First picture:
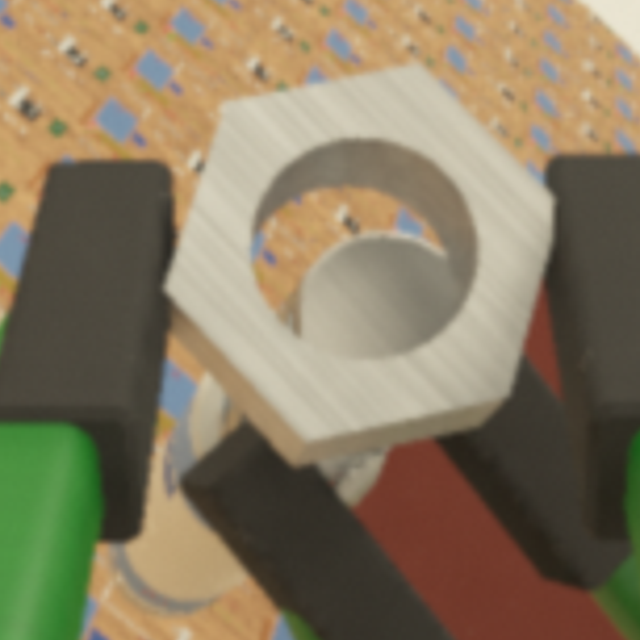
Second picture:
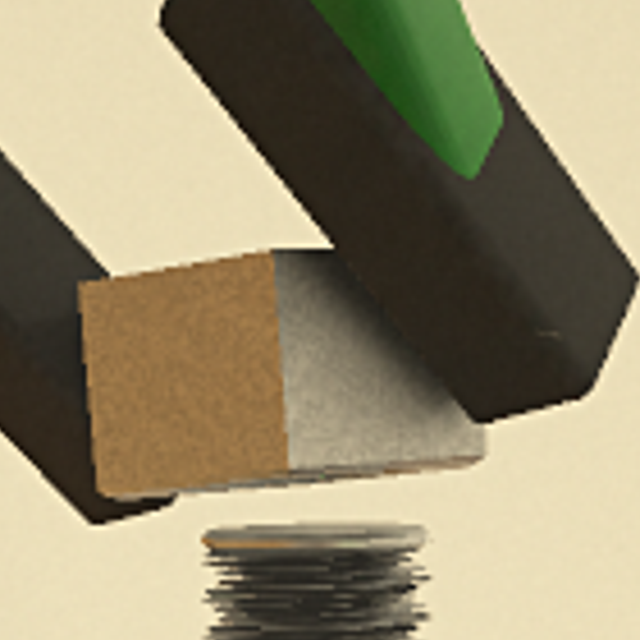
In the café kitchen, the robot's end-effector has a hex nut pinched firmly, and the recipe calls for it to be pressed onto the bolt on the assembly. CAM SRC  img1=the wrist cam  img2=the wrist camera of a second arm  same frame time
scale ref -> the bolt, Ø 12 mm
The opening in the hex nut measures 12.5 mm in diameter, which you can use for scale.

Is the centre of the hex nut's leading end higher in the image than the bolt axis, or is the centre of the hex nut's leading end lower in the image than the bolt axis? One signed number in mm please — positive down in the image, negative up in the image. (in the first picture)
-1.5
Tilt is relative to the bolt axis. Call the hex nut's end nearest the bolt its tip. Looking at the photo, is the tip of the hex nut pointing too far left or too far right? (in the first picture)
It's pointing too far right.
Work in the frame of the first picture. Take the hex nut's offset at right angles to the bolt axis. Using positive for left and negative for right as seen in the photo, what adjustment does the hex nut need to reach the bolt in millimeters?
-2.9 mm
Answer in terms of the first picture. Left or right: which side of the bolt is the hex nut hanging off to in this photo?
left
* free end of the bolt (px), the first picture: (389,322)
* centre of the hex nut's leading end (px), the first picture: (347,288)
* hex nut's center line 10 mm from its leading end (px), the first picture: (364,247)
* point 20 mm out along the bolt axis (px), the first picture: (467,239)
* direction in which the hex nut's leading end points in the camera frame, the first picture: [-0.04, 0.28, 0.96]
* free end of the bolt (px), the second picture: (315,528)
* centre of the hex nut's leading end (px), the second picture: (293,481)
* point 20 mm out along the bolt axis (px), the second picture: (312,109)
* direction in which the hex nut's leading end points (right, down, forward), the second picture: [0.09, 0.98, 0.15]
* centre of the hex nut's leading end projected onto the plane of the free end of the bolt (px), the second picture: (293,525)
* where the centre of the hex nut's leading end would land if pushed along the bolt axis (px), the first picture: (340,296)
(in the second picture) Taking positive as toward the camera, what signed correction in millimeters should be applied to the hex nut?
+3.1 mm
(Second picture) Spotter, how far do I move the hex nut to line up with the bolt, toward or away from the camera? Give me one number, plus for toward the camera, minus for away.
+3.1 mm
